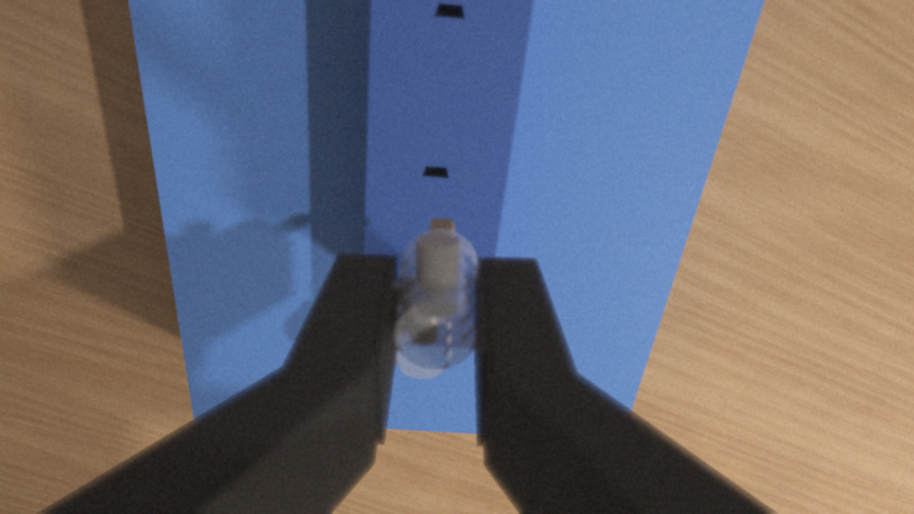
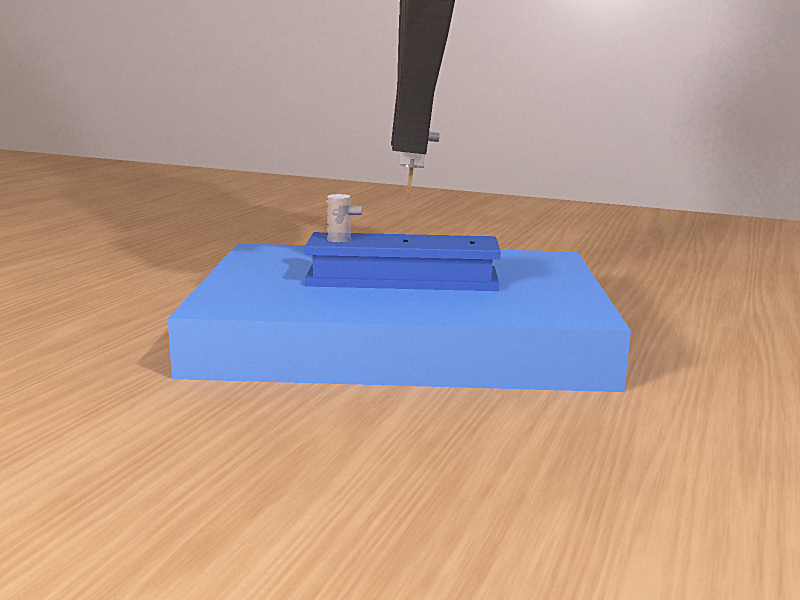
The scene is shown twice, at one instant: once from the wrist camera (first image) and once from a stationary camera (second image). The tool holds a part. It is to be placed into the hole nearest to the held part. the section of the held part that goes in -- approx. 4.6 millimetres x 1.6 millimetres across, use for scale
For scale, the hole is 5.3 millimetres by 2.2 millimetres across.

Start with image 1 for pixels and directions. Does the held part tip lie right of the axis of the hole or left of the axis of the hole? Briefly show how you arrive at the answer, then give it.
Tip at [442, 221], hole at [435, 172]
Gap along the axis ≈ 20.6 mm
Pushed straight in, it lands at [442, 169]
Its miss has a component of 6.6 px right
Scale that way ≈ 4.97 px/mm
Offset = 6.6 / 4.97 = 1.3 mm
Answer: right

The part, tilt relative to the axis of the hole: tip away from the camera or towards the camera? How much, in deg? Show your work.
If it were straight, the part would be seen about 30° from end-on
It's seen about 25° from end-on
Its tail end leans 30 - 25 = 5° towards the camera, so its tip points away from the camera
Answer: away, 5°
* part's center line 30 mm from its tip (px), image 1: [437, 312]
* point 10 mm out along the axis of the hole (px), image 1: [435, 195]
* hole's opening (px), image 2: [405, 240]
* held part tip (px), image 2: [407, 198]
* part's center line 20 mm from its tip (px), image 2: [412, 155]
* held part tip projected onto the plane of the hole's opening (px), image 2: [407, 241]
